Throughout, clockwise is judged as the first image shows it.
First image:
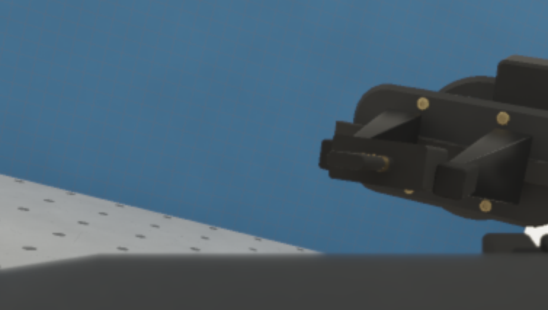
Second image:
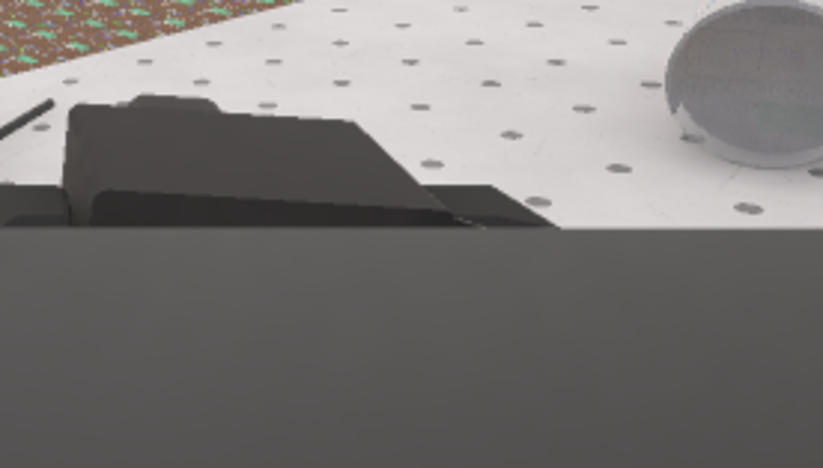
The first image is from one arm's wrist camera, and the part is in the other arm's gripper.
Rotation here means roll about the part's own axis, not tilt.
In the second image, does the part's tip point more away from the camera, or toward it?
Away
